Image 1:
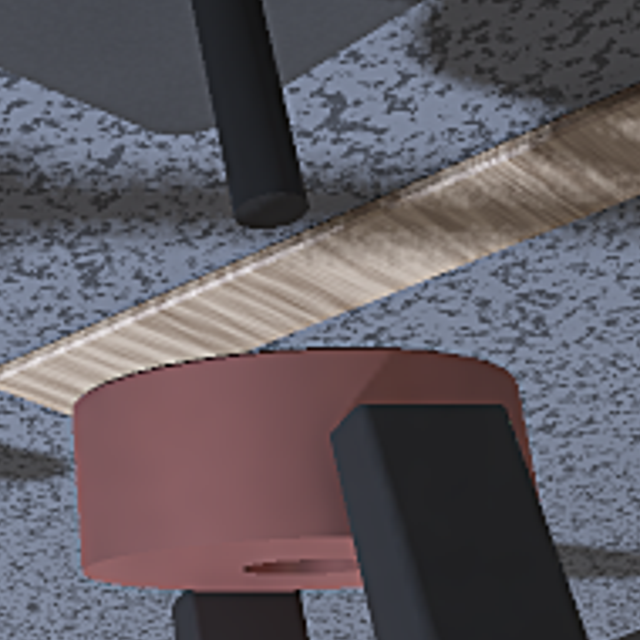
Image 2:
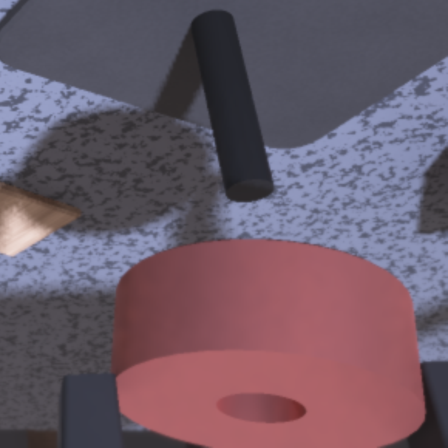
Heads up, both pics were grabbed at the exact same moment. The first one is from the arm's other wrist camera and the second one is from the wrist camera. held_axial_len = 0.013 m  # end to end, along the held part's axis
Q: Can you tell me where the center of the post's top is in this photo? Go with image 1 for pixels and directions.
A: (271, 211)
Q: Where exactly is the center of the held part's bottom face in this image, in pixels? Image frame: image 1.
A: (287, 399)
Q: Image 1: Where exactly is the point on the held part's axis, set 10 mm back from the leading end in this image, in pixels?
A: (302, 525)
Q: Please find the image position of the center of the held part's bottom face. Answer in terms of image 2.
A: (258, 303)
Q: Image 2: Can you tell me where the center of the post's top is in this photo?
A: (249, 191)
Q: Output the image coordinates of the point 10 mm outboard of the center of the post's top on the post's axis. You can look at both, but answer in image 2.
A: (265, 258)
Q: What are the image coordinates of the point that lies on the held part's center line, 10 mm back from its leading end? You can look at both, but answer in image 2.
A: (260, 381)
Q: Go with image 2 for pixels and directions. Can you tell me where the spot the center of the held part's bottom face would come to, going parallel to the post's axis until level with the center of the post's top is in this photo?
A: (233, 188)
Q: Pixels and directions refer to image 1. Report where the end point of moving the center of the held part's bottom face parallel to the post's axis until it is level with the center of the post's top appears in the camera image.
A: (251, 225)
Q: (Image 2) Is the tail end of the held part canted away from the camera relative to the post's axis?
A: no
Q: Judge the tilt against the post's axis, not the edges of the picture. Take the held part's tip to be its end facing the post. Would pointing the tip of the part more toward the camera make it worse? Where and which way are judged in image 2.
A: No
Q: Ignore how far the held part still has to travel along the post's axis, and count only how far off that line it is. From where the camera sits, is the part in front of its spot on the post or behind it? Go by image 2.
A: in front
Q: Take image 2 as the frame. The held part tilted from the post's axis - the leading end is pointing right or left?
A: right
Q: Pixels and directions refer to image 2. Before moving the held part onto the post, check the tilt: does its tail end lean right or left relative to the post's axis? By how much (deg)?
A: left, 10 degrees
